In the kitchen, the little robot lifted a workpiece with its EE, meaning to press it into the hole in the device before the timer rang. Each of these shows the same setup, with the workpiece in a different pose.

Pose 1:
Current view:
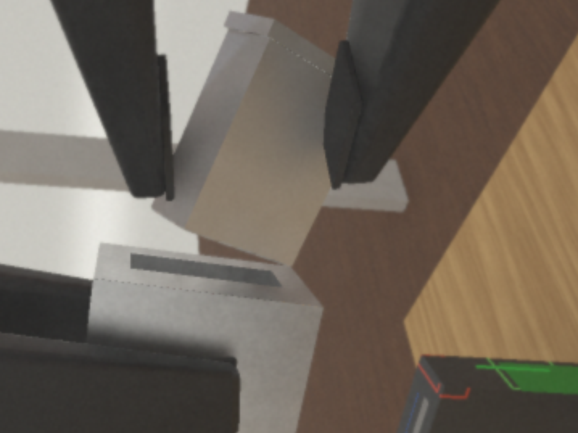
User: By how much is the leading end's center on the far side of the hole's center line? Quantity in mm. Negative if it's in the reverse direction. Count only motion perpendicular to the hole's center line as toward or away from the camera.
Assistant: -2.3
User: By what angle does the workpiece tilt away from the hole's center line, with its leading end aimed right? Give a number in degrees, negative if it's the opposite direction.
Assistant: -15
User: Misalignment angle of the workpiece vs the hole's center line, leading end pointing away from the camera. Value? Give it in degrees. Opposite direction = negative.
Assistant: -6
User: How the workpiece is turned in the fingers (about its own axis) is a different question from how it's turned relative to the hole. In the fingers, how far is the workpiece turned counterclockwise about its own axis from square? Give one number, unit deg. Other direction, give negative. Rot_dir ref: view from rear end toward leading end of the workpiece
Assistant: 34

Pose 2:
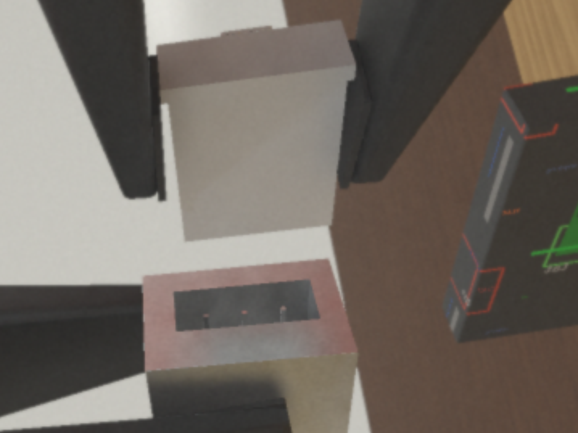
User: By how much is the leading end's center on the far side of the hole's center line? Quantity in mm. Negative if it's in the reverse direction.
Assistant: 5.8
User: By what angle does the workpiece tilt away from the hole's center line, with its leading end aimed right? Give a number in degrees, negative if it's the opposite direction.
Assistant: 0
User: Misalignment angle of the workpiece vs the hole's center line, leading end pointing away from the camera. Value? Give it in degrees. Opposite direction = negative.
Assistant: 10
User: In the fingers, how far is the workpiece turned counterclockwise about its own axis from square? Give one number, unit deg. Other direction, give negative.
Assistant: 1

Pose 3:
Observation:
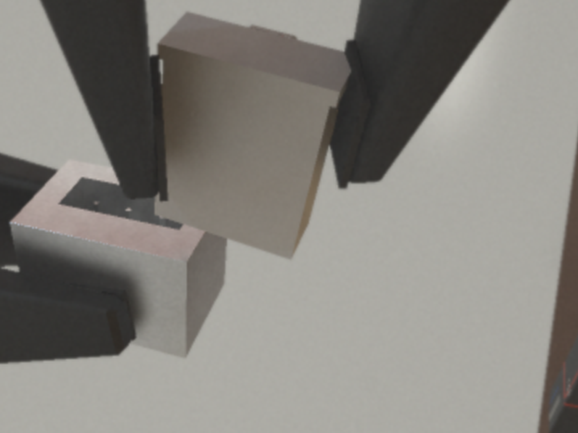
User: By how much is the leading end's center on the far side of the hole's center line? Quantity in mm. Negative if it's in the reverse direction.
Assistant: -13.6
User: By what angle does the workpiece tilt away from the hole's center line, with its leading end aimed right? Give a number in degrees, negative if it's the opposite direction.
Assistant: -4
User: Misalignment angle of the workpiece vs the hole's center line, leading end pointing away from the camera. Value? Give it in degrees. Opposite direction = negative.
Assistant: 7
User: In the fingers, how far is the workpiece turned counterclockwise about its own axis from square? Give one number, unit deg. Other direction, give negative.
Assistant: -26
